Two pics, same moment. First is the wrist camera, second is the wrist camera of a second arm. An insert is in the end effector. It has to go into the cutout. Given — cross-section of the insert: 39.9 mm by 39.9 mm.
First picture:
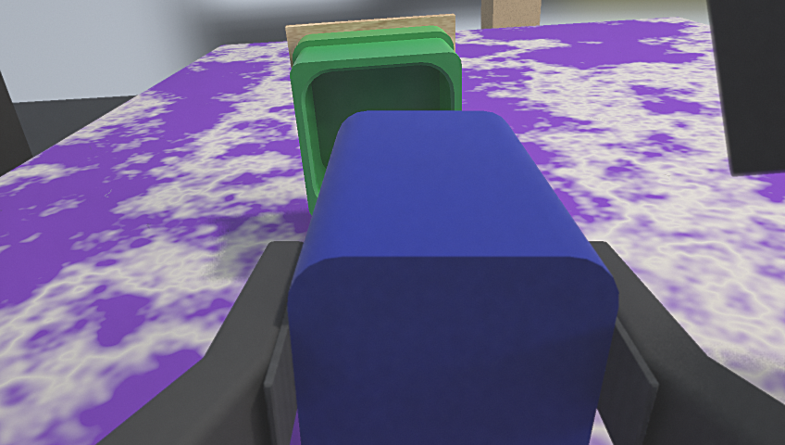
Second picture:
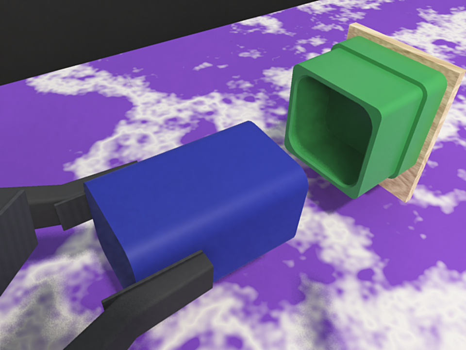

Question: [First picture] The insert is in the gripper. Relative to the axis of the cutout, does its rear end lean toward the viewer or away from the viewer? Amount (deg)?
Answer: 1° toward
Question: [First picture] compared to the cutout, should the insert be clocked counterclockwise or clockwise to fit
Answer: counterclockwise
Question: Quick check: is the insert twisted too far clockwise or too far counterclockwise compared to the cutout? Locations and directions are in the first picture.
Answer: clockwise
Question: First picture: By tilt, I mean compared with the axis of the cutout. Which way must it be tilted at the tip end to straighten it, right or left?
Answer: left
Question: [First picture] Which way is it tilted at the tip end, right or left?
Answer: right
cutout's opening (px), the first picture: (381, 141)
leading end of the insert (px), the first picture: (423, 194)
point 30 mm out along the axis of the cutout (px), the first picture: (385, 178)
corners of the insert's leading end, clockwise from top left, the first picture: (335, 110), (515, 110), (499, 266), (342, 266)
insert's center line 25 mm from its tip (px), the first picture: (429, 243)
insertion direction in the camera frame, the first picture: [-0.06, -0.45, 0.89]
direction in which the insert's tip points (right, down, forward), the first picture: [0.00, -0.44, 0.90]
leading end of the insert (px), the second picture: (268, 180)
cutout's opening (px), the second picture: (325, 132)
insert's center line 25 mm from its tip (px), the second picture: (215, 205)
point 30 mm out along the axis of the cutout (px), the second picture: (276, 158)
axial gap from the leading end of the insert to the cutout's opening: 41.4 mm
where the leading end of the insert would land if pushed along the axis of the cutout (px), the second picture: (339, 141)
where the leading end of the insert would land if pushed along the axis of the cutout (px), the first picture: (408, 138)
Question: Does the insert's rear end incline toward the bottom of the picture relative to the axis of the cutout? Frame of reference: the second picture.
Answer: no
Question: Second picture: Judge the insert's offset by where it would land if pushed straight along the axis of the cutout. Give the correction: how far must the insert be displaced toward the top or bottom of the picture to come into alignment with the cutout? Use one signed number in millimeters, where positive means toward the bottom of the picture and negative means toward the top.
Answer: -6.6 mm
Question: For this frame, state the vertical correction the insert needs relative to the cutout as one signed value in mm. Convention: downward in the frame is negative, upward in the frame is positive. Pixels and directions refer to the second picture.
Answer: +6.6 mm
